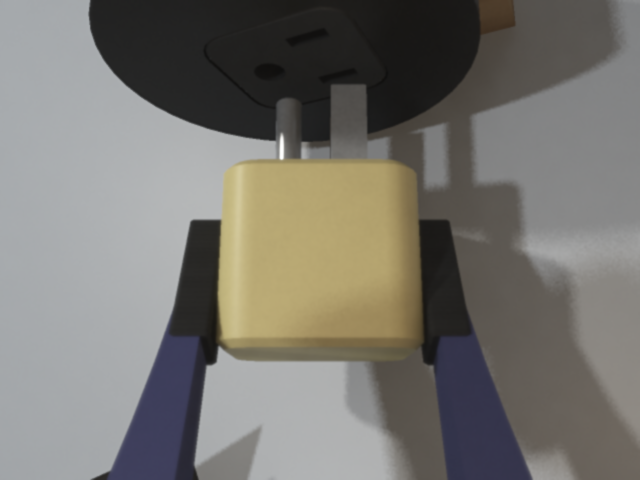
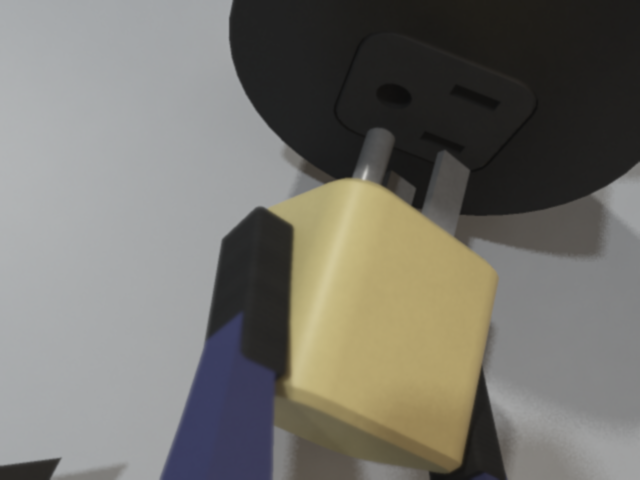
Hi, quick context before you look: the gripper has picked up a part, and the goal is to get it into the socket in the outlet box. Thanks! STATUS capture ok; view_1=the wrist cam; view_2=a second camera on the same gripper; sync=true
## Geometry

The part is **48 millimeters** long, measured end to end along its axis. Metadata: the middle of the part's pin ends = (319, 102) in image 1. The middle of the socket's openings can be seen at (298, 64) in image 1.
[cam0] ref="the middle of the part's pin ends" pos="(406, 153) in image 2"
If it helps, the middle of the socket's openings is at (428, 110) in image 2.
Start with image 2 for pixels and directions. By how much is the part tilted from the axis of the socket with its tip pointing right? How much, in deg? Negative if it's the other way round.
+0.6
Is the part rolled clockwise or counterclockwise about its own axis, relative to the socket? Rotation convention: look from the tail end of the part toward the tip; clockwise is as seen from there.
clockwise
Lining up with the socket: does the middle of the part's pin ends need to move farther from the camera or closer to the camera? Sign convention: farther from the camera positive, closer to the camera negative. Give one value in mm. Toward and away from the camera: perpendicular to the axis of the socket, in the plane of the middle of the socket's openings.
-8.7
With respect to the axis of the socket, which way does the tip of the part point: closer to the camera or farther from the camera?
closer
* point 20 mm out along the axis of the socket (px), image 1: (295, 166)
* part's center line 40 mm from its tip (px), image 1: (319, 310)
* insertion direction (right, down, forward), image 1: [0.01, -0.95, 0.31]
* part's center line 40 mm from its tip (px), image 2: (339, 379)
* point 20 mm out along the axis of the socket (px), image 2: (398, 215)
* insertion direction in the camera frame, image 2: [0.29, -0.85, 0.44]
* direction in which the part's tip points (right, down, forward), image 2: [0.30, -0.86, 0.40]
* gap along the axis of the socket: 3.0 mm
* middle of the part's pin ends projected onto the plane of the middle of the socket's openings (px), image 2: (410, 140)
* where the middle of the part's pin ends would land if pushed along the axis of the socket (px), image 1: (320, 88)
